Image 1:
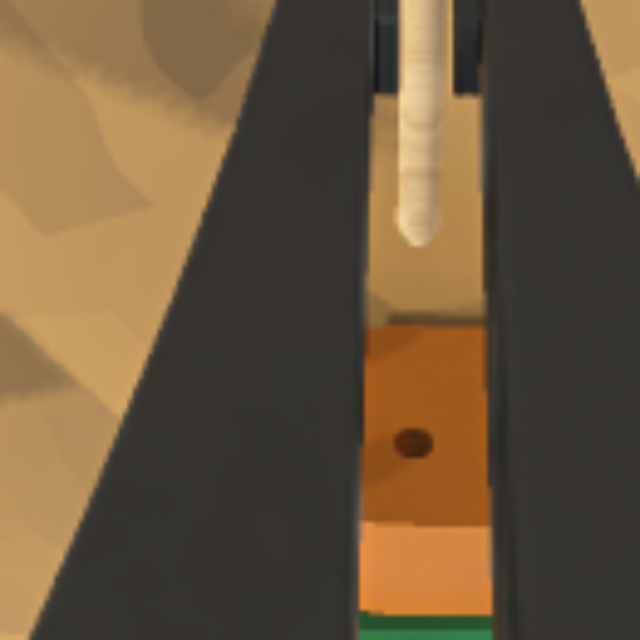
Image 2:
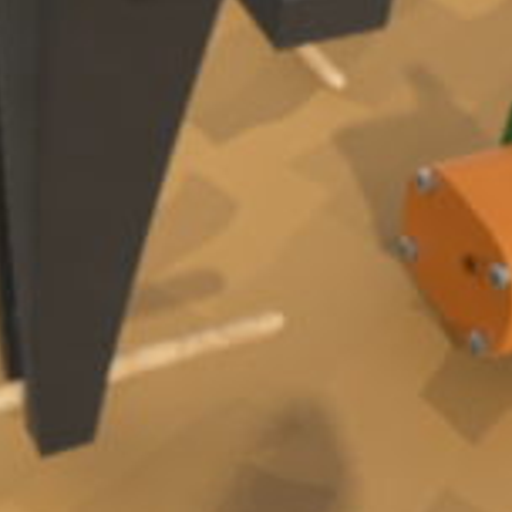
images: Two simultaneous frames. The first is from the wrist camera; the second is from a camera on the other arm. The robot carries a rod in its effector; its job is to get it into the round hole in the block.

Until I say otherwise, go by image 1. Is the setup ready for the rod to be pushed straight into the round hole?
Yes. It's lined up and straight, so slide it straight in.

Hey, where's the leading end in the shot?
[418, 237]

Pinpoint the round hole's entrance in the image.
[413, 443]

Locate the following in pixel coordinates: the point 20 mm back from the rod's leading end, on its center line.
[422, 103]

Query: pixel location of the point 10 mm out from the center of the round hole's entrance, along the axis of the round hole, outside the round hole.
[414, 395]

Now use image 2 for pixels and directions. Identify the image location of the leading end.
[281, 319]

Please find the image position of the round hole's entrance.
[468, 265]

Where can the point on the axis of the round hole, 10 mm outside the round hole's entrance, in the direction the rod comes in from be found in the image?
[422, 278]

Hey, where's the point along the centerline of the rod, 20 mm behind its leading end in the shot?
[175, 349]

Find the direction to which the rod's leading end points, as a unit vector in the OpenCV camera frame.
[0.90, -0.21, 0.37]

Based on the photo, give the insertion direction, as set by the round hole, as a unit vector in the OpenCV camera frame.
[0.90, -0.21, 0.37]

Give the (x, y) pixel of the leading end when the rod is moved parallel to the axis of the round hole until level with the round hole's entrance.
[468, 265]

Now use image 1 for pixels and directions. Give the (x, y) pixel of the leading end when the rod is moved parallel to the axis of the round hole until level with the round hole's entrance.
[414, 443]

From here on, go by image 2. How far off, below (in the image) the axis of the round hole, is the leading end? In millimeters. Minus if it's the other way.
0.0
